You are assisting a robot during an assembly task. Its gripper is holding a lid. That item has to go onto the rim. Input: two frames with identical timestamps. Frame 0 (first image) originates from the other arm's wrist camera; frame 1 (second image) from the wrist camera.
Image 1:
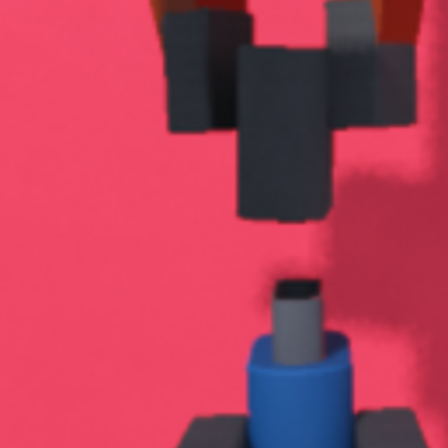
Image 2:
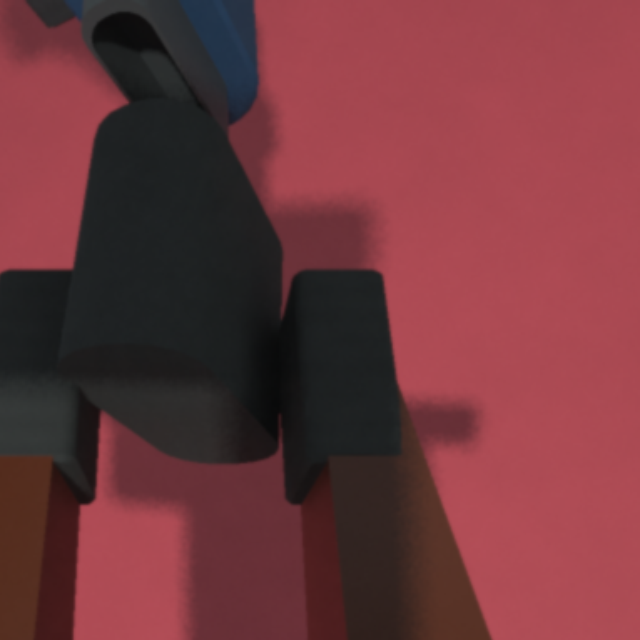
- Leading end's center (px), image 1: [286, 211]
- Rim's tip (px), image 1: [297, 288]
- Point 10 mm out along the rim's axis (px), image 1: [295, 220]
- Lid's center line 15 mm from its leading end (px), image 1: [288, 110]
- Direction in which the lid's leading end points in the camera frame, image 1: [-0.03, 0.99, 0.10]
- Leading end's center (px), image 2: [197, 204]
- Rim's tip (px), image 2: [162, 95]
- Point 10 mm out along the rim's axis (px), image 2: [160, 169]
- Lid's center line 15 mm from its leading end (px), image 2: [187, 328]
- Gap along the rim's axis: 11 mm
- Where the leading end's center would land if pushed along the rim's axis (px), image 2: [197, 127]
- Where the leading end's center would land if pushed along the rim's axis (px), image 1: [289, 283]
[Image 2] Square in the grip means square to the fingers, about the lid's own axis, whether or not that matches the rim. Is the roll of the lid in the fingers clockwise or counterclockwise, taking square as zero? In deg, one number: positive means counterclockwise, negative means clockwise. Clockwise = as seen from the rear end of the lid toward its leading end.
24
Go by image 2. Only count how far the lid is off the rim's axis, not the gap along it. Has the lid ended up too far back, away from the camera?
Yes
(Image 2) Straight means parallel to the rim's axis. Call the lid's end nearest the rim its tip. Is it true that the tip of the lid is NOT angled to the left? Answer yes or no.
yes
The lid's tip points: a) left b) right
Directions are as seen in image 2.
b
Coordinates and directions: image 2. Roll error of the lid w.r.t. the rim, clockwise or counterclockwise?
Clockwise
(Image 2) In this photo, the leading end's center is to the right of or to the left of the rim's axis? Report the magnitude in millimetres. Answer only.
4 mm right
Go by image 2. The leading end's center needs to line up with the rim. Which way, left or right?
Left
